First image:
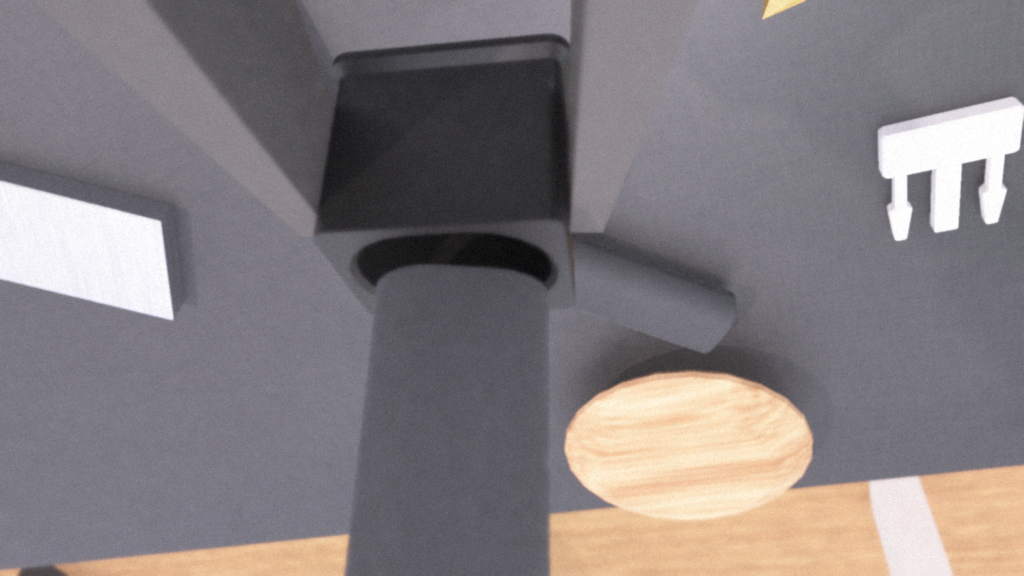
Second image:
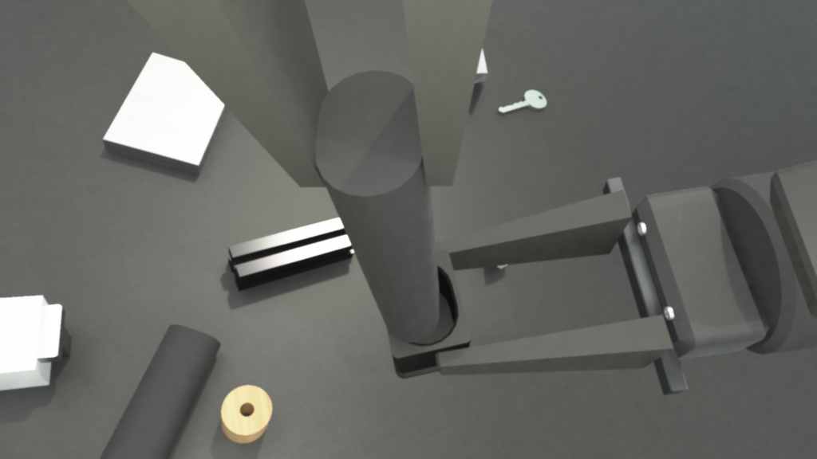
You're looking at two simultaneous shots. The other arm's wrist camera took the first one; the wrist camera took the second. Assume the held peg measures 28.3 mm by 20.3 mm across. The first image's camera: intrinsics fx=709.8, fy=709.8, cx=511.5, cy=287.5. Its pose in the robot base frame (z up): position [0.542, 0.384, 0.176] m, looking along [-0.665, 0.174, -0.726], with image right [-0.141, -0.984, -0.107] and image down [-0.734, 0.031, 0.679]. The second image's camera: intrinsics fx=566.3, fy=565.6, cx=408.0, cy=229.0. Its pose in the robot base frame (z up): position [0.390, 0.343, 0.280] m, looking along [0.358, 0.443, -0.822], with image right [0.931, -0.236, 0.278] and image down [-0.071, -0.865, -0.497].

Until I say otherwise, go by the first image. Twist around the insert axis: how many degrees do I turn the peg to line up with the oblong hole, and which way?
14°, counterclockwise

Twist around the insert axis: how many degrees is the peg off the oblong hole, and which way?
14°, clockwise

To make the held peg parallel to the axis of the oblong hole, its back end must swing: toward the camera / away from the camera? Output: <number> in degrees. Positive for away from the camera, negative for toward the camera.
-1

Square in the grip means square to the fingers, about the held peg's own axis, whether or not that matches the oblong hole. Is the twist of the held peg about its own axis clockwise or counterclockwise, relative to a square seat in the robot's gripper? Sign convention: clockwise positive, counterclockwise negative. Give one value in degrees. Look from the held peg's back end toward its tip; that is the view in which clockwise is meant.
0

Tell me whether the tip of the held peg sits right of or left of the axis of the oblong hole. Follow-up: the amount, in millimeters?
right, 2 mm

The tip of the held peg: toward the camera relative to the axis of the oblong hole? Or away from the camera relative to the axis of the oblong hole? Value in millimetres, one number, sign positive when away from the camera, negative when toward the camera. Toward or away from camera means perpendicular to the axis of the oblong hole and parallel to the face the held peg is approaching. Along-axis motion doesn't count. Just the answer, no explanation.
3
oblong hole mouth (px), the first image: (454,274)
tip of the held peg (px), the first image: (463,295)
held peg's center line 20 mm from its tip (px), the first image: (457,414)
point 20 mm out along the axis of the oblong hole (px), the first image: (446,394)
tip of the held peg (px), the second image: (411,304)
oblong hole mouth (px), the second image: (421,302)
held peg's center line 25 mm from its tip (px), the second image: (406,283)
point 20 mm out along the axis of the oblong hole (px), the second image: (419,284)
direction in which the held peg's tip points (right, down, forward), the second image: [0.07, 0.41, 0.91]
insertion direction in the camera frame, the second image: [0.06, 0.41, 0.91]
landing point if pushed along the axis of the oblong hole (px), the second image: (412,306)
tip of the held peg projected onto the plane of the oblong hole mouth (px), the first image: (464,285)
